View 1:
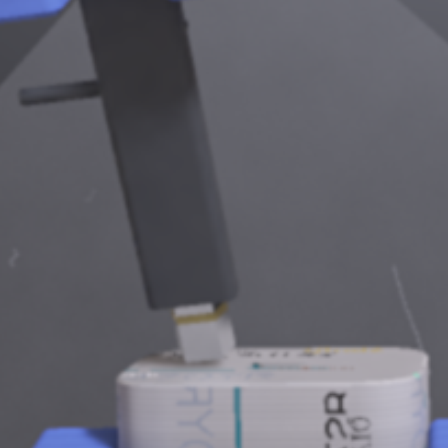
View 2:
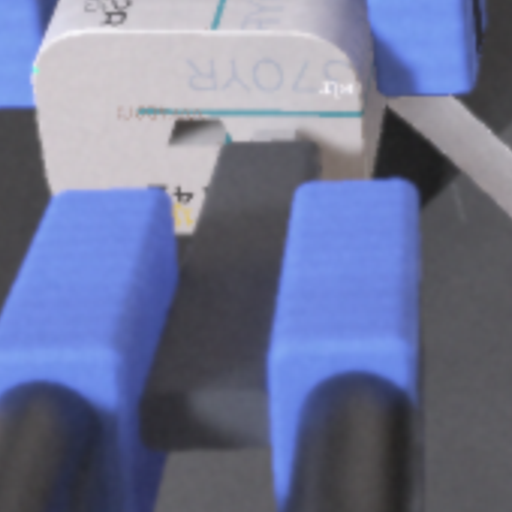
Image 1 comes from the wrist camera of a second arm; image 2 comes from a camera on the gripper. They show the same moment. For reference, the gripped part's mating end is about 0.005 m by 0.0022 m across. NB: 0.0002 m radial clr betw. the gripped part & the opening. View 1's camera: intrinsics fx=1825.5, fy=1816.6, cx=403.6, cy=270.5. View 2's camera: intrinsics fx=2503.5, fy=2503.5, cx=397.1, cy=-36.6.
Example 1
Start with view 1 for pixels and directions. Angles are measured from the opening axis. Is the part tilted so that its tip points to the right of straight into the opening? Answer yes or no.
yes

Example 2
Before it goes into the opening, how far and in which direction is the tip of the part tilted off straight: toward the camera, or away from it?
19.0° away from the camera

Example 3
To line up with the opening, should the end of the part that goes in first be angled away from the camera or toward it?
toward

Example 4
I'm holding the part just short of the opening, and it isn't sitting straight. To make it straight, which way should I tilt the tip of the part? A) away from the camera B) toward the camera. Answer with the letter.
B

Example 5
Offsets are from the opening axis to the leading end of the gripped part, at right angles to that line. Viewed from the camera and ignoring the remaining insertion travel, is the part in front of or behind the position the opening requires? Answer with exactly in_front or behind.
behind

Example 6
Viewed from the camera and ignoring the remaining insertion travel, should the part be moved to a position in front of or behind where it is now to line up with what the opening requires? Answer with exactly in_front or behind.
in_front

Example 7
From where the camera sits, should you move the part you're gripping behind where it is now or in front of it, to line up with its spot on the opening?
In front

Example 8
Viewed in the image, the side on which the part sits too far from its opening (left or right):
Left
